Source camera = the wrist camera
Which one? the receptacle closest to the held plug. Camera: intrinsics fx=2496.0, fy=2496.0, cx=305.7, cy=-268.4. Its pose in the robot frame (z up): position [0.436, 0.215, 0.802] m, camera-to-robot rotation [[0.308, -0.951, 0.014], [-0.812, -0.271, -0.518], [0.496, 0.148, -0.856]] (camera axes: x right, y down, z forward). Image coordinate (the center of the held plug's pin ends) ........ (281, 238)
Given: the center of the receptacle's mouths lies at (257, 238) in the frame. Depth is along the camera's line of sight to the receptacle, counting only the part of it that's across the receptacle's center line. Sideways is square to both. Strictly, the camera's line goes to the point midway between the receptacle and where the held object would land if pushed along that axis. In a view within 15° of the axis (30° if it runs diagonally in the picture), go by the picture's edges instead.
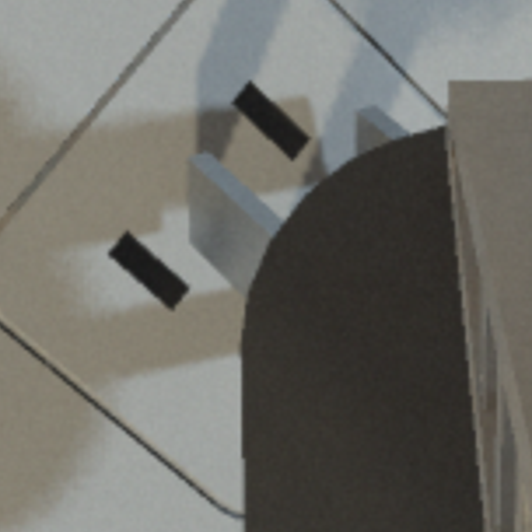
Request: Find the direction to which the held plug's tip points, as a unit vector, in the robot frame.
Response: [0.13, 0.05, -0.99]

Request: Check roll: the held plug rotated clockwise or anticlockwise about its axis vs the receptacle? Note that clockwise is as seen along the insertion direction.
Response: clockwise

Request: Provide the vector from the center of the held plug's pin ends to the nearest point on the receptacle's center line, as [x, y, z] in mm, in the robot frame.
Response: [-0.6, 1.0, 0.0]

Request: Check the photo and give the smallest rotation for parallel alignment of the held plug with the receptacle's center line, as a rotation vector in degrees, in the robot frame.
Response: [-3, 7, 0]

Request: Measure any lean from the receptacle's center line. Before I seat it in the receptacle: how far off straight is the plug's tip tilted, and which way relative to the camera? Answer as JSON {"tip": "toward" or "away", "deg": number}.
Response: {"tip": "toward", "deg": 5}

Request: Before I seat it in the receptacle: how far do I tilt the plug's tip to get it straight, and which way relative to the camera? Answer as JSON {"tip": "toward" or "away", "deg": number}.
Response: {"tip": "away", "deg": 5}

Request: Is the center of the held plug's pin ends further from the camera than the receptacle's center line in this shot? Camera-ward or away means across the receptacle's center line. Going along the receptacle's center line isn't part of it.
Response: yes

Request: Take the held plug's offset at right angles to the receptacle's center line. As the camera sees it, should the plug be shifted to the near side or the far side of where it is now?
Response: the near side

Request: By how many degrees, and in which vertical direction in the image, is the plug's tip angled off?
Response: 6° up

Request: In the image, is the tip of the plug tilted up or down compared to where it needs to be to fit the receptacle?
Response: up

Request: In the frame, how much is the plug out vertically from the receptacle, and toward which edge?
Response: 0.9 mm, toward the top edge

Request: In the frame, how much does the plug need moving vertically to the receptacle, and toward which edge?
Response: 0.9 mm, toward the bottom edge

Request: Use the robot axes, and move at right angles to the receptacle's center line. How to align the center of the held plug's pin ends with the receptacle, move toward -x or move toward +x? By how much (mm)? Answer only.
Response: -x, 0.6 mm
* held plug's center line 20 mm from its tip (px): (442, 386)
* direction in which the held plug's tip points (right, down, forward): [-0.50, -0.28, 0.82]
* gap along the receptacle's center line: 1.2 mm
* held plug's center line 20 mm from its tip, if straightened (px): (443, 345)
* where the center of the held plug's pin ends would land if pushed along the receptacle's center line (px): (272, 232)
